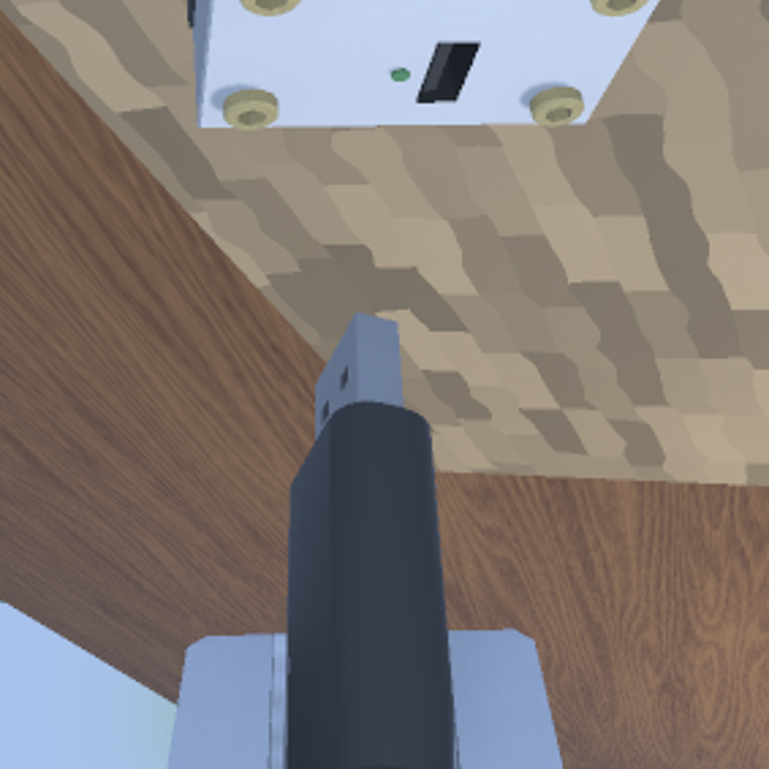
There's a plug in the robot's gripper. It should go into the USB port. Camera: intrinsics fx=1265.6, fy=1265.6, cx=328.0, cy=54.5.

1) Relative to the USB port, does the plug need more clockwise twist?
No.
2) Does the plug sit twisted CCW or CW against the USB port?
It sits twisted 13° CW.
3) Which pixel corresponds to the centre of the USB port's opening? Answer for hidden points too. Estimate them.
(447, 73)
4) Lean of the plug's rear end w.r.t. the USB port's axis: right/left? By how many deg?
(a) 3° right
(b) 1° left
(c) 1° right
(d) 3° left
d
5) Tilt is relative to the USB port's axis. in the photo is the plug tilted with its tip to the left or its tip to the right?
right
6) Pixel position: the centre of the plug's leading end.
(355, 353)
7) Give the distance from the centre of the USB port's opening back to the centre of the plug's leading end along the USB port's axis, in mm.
28 mm
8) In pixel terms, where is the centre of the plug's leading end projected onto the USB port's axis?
(489, 319)
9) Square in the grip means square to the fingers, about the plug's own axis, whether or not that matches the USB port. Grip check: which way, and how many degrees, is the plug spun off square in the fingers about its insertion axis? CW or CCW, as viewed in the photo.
CW 21°
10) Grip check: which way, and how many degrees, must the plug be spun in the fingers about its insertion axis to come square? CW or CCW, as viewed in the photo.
CCW 21°
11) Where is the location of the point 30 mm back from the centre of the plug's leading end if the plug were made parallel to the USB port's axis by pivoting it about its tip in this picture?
(392, 687)
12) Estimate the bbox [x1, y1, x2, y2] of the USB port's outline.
[414, 41, 481, 102]
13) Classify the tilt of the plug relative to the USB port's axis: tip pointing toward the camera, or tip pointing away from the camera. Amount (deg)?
Away, 20°
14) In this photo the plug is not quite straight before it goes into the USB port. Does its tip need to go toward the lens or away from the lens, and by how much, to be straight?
Toward the lens, 20°
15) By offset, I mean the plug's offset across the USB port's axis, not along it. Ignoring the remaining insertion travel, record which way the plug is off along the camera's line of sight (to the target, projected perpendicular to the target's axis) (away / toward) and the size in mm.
Away, 5 mm
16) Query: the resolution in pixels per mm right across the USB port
9.3
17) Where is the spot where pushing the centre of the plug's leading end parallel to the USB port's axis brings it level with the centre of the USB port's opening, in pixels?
(329, 110)
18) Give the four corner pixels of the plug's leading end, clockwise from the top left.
(355, 310), (399, 320), (355, 394), (314, 385)
